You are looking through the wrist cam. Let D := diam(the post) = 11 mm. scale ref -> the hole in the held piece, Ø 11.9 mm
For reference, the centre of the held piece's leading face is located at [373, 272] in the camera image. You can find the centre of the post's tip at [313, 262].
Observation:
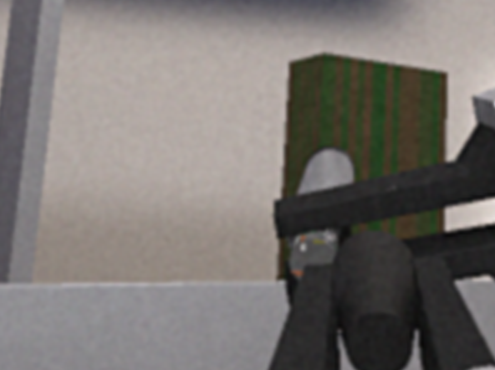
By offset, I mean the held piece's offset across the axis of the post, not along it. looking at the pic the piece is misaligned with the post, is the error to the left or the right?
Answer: to the right
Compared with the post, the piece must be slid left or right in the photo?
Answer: Left
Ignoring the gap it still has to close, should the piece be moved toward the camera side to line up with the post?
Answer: No
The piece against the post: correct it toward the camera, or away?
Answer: away
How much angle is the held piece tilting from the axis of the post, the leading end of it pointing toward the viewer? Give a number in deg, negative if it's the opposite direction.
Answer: 0
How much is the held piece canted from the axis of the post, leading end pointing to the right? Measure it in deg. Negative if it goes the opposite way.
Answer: 0
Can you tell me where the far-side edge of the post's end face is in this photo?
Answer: [311, 285]
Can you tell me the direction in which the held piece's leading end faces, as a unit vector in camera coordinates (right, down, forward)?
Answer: [0.04, -0.02, 1.00]
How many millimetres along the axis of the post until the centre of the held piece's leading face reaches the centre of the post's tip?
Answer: 8.1 mm
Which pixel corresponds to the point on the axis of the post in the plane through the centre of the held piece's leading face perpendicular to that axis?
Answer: [311, 272]
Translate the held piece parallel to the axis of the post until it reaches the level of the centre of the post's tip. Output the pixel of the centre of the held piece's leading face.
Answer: [372, 262]
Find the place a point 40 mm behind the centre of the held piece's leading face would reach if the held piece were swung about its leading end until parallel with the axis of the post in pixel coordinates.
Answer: [378, 341]
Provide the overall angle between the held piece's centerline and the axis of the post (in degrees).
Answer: 0°
